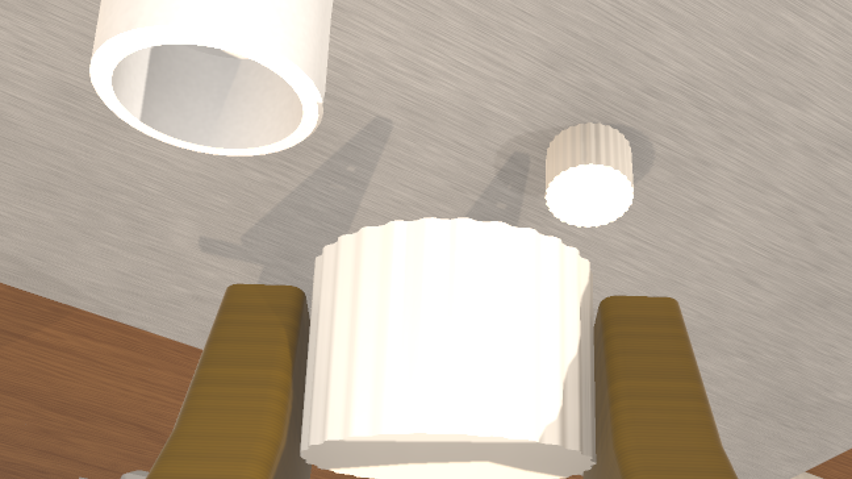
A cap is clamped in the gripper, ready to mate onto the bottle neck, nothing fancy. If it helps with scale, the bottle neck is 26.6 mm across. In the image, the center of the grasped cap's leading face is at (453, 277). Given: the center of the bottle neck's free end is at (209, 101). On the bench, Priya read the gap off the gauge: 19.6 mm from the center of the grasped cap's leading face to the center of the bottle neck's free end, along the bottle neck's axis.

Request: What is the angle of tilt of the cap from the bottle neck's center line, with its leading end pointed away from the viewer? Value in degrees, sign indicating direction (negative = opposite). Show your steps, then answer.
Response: Leading end at (453, 277)
20 mm back along its center line: (448, 448)
If it were straight, that would be at (448, 448)
The difference has a component of 0.0 px away from the viewer
At about 2.2 px/mm, that's 0.0 / 2.2 = 0.0 mm
Its back end leans asin(0.0 / 20) = 0° that way
Answer: 0
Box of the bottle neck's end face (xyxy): [94, 32, 317, 156]
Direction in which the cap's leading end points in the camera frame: [0.03, -0.96, 0.29]
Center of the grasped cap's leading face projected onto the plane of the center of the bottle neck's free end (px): (457, 127)
